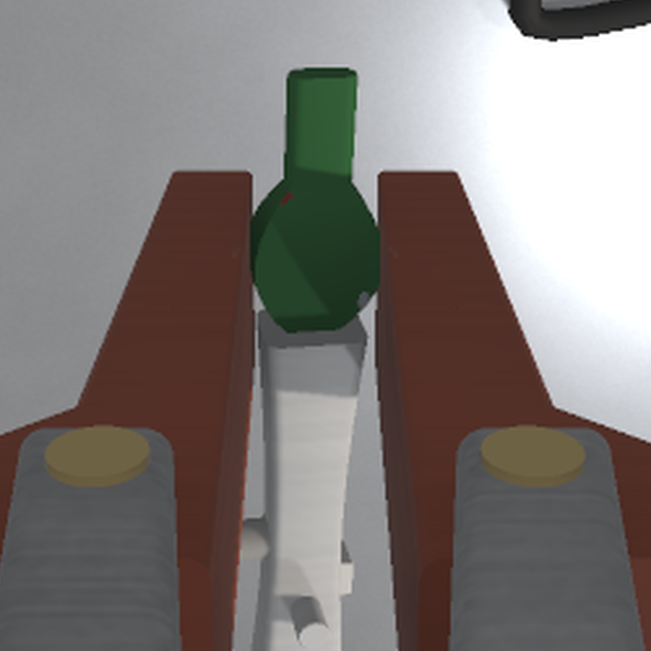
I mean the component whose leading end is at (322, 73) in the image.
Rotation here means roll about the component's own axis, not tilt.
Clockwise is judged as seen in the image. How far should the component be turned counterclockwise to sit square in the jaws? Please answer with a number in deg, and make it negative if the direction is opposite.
-12
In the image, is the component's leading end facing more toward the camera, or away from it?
Toward
